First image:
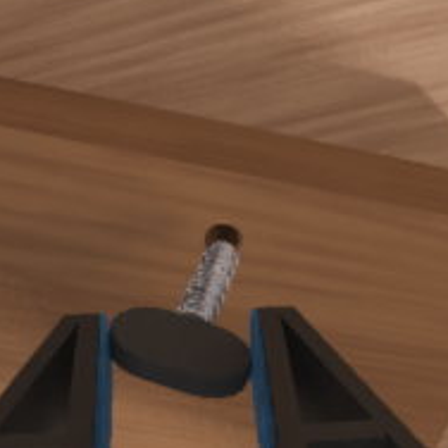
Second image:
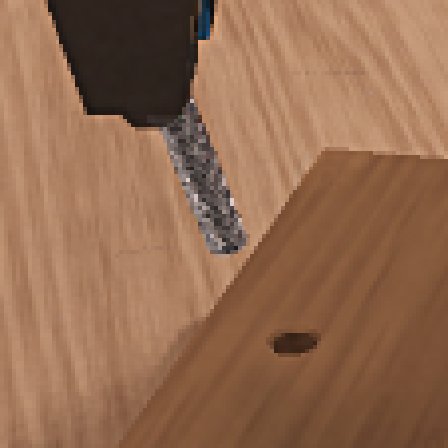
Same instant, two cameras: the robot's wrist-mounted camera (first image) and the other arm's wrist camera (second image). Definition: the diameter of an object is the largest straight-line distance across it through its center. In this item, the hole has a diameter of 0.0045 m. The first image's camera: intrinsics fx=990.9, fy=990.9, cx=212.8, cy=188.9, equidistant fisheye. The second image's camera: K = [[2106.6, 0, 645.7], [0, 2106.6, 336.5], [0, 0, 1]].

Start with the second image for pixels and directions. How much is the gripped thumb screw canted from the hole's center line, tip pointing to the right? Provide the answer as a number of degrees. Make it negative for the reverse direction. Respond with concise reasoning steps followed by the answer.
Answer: Tip at (228, 243)
10 mm back along its center line: (196, 163)
If it were straight, that would be at (216, 149)
The difference has a component of 21.8 px to the left
At about 11.11 px/mm, that's 21.8 / 11.11 = 2.0 mm
Its tail end leans asin(2.0 / 10) = 12° that way, so its tip points to the right
So: 12

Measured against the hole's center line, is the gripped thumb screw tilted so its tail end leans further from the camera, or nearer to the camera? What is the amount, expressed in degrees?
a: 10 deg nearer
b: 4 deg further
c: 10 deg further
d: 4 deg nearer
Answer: a

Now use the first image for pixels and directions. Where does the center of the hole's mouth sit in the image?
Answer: (222, 240)

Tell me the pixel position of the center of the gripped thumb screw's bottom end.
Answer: (222, 256)

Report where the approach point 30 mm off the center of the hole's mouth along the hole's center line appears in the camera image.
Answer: (230, 400)

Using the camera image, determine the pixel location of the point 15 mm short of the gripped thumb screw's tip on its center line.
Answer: (195, 316)

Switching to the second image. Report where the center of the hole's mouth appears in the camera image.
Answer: (293, 340)

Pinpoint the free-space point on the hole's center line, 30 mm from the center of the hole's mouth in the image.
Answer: (263, 58)

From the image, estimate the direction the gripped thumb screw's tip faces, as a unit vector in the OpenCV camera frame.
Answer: [0.16, 0.71, 0.69]

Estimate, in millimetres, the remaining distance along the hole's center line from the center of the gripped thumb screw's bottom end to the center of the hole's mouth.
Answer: 11.2 mm

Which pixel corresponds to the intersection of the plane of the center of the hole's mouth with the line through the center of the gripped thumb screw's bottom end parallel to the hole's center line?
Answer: (240, 344)

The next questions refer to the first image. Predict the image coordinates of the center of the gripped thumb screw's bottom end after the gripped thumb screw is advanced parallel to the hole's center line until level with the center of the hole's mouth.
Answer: (219, 206)

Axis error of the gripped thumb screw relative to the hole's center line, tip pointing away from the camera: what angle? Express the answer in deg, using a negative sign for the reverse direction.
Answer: 10

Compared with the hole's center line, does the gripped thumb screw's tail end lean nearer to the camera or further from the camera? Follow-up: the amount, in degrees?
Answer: 10 deg nearer
